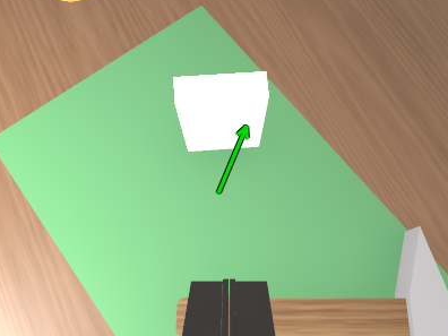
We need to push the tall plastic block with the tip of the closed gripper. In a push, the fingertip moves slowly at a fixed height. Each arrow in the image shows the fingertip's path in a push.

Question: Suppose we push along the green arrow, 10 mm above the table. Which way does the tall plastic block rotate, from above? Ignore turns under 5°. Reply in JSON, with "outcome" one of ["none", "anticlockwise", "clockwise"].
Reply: {"outcome": "anticlockwise"}
